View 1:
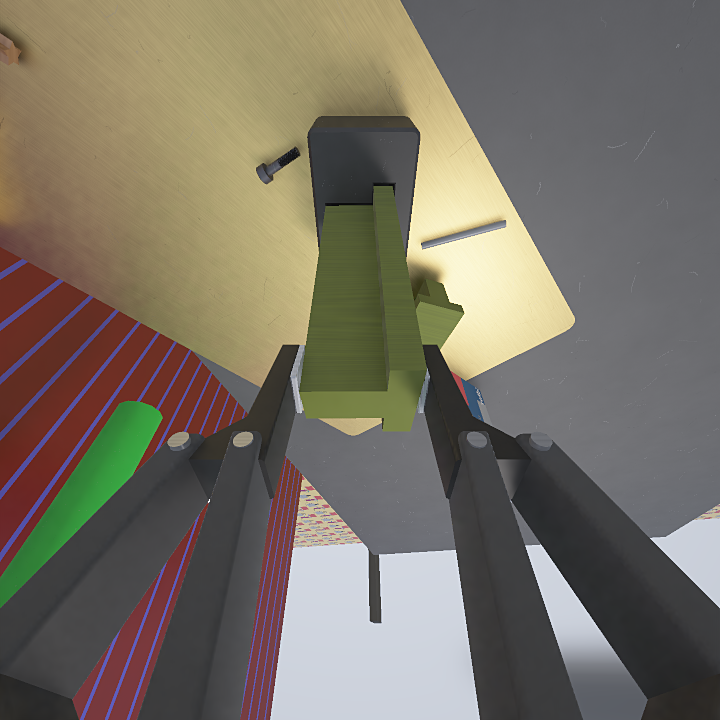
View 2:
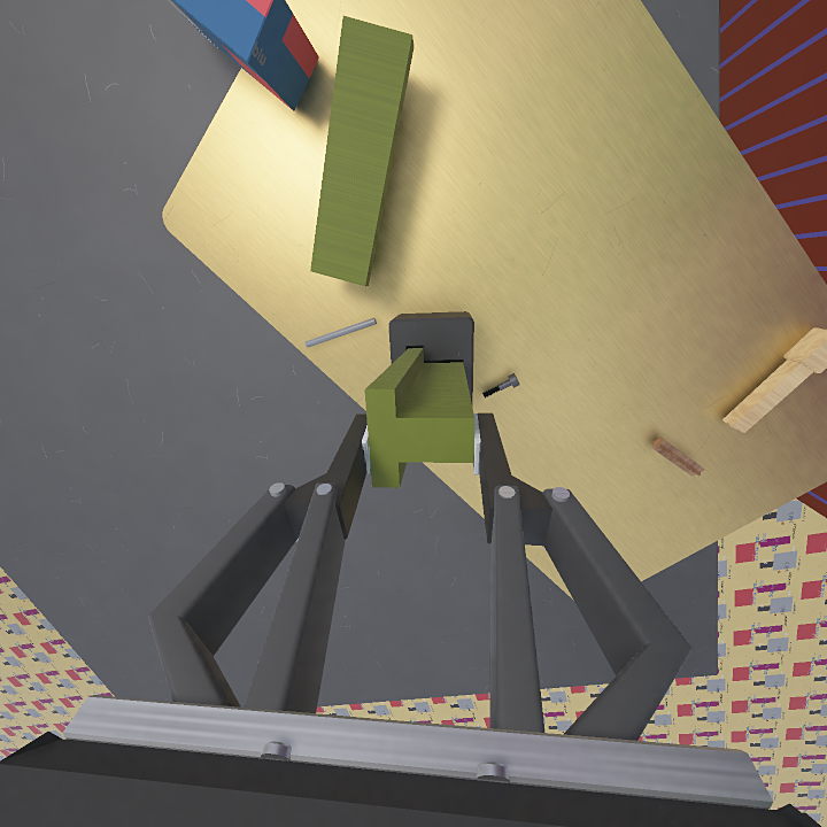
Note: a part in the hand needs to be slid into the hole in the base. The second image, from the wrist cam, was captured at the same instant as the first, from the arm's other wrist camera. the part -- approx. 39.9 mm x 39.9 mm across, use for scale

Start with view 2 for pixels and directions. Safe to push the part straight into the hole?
Not yet. Tilt the part's back end 5 deg farther from the camera, pivoting on its tip. Shift the part 1 mm left. Then guide it straight in.
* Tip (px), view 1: (358, 220)
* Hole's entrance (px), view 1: (359, 219)
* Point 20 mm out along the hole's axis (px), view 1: (359, 233)
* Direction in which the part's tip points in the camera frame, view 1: [-0.01, -0.77, 0.64]
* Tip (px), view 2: (436, 374)
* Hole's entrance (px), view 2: (435, 373)
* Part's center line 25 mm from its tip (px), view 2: (434, 381)
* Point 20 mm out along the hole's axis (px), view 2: (433, 380)
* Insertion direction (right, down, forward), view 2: [0.09, -0.37, 0.93]
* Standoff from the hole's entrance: 2 mm
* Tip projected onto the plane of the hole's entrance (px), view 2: (436, 374)
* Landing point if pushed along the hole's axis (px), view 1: (358, 218)
